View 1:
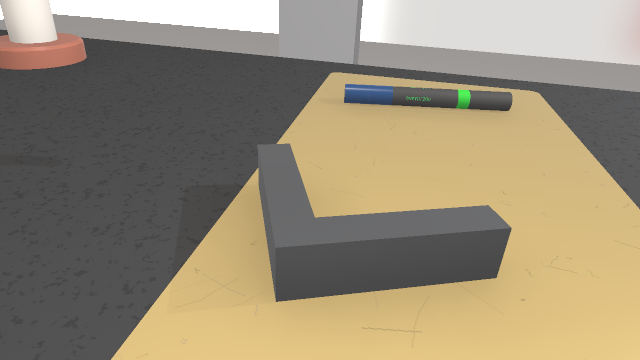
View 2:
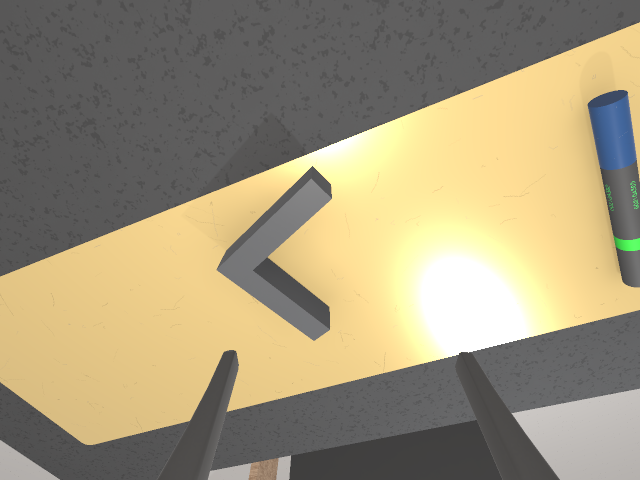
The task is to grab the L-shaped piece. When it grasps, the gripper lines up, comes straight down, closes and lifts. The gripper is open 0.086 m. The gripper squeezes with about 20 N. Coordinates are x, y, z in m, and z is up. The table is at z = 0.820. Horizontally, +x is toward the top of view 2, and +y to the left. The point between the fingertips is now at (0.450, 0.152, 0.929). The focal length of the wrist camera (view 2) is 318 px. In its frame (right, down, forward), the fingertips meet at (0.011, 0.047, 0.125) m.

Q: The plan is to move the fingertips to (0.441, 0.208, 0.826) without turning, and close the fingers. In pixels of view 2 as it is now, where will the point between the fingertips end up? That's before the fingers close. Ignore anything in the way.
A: (254, 244)

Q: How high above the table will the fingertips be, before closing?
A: 0.006 m

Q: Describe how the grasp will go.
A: It's held firmly, and lifts cleanly.
